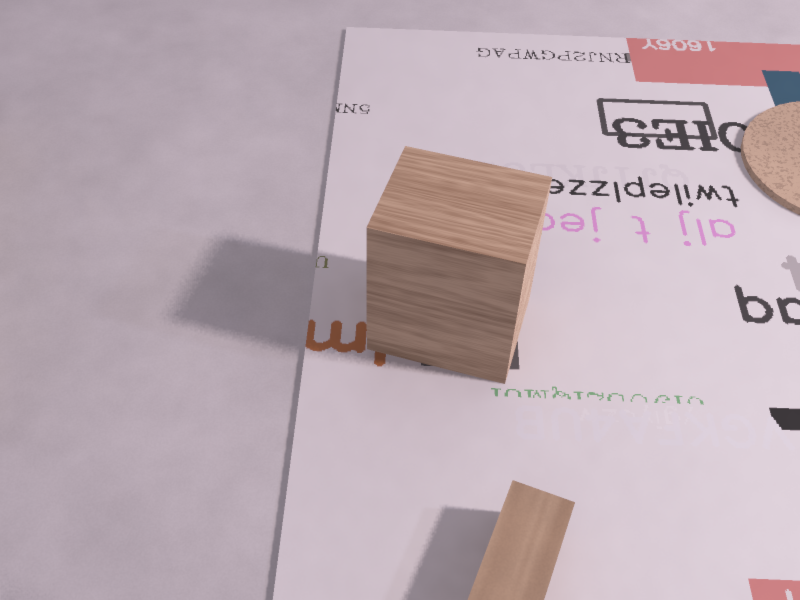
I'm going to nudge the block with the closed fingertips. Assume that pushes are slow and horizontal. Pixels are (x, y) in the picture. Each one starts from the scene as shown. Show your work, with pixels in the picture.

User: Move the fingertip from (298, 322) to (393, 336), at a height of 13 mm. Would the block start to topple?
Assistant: Center of mass: (455, 266)
The push is 13 mm up, and the edge of the base is 33 mm past the center of mass.
Tipping takes table friction over about 2.5, and most tables have less.
Answer: No.

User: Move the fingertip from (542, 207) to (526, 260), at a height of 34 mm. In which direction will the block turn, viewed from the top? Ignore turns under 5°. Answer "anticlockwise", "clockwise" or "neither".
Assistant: Center of mass: (455, 266)
Looking along the push, its line passes 26 mm left of the center of mass.
Pushing on the left turns it clockwise.
Answer: clockwise

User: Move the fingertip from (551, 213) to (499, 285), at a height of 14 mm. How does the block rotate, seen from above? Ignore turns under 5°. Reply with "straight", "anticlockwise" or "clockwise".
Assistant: Center of mass: (455, 266)
Looking along the push, its line passes 13 mm left of the center of mass.
Pushing on the left turns it clockwise.
Answer: clockwise
